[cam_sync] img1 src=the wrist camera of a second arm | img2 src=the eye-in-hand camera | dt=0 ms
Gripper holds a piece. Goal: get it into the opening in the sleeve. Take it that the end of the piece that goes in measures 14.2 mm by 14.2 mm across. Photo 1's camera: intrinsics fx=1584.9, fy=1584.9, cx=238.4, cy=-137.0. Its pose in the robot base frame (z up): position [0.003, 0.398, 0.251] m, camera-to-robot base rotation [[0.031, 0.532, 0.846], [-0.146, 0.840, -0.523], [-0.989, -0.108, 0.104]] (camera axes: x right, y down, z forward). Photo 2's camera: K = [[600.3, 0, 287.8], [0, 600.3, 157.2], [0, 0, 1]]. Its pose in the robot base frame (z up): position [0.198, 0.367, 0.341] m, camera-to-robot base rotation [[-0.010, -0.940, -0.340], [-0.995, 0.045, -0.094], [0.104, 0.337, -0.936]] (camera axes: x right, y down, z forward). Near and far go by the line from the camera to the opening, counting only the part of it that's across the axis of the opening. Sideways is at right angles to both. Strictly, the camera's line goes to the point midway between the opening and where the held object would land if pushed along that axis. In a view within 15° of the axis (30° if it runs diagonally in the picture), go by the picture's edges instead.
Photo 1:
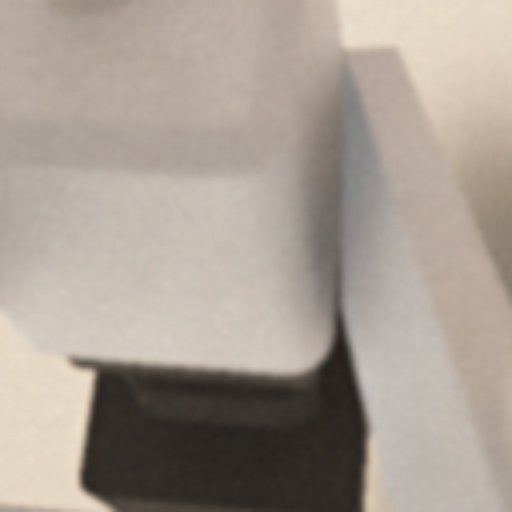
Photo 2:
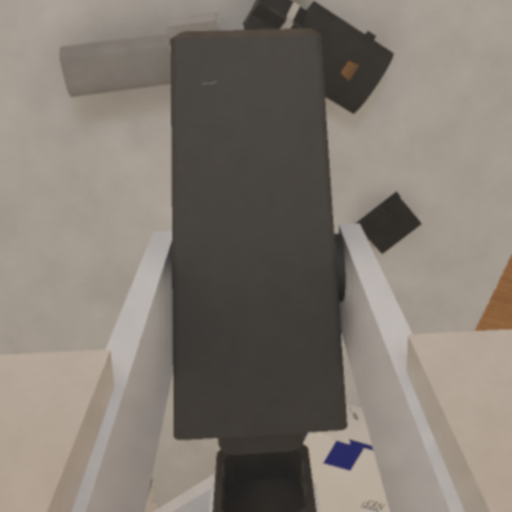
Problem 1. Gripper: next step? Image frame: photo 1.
It's lined up and straight, so push it straight in.
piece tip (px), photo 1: (224, 306)
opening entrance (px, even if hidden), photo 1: (204, 254)
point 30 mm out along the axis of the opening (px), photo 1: (249, 371)
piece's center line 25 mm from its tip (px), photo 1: (257, 393)
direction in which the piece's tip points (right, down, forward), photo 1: [-0.11, -0.54, -0.83]
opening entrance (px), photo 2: (263, 480)
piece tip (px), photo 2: (261, 423)
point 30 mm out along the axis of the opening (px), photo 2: (258, 326)
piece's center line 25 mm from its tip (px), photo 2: (256, 289)
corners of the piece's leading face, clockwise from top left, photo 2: (223, 400), (298, 395), (304, 450), (219, 455)
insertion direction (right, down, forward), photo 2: [0.02, 0.96, 0.26]
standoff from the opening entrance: 12 mm
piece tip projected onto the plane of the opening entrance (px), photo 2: (263, 480)
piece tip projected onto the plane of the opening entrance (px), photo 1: (204, 254)
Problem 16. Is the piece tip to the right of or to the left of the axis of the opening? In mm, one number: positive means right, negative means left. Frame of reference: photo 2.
0
